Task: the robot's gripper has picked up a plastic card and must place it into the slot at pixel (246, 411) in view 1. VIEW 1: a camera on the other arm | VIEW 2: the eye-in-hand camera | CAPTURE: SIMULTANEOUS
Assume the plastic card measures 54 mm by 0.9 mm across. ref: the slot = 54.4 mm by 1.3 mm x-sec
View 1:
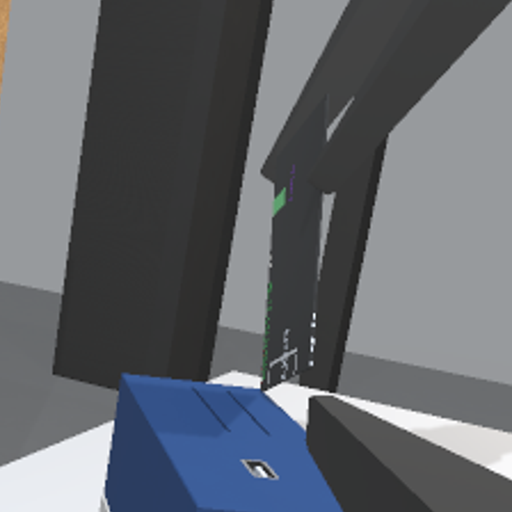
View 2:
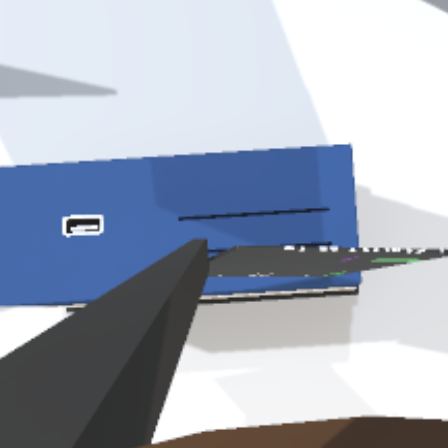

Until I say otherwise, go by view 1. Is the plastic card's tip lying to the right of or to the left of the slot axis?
Right

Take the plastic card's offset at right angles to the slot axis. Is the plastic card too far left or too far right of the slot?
right

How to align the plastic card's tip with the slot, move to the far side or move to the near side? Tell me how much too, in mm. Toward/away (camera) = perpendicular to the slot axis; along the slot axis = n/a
Near side, 3 mm

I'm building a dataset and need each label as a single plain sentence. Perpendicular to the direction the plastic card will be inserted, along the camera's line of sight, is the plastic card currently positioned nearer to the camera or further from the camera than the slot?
It is positioned further from the camera.

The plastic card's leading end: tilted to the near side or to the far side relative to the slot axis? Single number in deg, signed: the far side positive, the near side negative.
-20.8

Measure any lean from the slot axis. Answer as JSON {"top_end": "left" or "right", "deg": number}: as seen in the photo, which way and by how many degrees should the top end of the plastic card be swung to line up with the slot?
{"top_end": "right", "deg": 6.3}

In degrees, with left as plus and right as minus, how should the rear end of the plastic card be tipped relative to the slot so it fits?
-6.3°

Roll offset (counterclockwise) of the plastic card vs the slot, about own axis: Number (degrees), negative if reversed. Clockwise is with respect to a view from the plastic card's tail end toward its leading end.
-2.6

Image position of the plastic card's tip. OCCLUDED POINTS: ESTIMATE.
(284, 381)

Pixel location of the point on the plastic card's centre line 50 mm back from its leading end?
(294, 231)

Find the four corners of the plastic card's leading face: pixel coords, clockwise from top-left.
(261, 391), (307, 369), (310, 369), (264, 392)

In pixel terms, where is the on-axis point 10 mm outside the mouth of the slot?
(252, 381)

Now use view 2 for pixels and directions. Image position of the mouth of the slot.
(255, 248)

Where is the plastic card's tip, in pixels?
(253, 275)

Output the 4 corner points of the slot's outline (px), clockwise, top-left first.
(183, 251), (328, 241), (328, 245), (183, 254)

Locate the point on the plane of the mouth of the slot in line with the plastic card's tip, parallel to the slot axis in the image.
(257, 277)

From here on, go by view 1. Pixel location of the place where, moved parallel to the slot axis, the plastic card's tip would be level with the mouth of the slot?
(277, 414)
